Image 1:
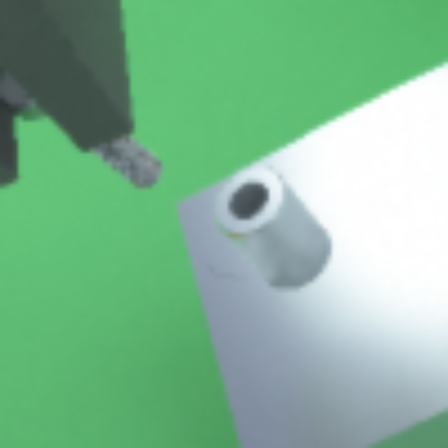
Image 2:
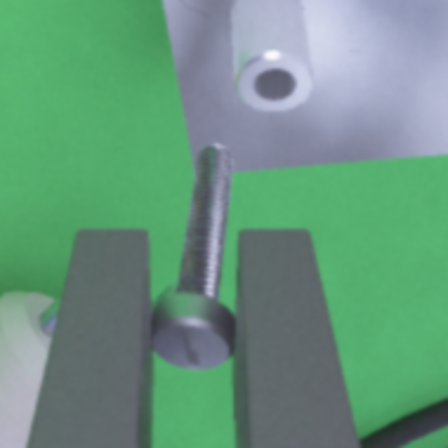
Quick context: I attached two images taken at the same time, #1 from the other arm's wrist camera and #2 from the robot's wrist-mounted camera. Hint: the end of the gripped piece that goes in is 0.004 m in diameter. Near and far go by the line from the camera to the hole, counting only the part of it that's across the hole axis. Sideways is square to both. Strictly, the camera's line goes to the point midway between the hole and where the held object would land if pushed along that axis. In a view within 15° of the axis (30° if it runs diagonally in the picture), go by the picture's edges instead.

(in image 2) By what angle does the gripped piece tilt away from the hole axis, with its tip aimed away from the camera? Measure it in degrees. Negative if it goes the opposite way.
0
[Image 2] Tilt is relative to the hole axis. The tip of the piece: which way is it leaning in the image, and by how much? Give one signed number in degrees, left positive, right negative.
-7°
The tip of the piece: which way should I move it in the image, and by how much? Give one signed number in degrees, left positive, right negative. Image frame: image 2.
7°
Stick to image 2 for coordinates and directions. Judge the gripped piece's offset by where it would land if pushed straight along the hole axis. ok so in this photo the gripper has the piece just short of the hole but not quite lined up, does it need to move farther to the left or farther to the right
farther to the right
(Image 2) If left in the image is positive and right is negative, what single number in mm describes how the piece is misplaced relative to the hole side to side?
+7.1 mm
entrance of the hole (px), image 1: [248, 200]
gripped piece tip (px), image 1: [149, 173]
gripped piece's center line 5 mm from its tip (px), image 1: [122, 152]
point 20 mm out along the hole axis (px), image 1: [166, 105]
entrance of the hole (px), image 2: [275, 84]
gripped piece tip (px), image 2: [216, 156]
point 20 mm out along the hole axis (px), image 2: [290, 226]
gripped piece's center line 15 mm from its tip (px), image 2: [199, 278]
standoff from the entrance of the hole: 10.9 mm
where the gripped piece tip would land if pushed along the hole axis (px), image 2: [214, 85]
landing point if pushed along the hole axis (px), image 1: [194, 221]
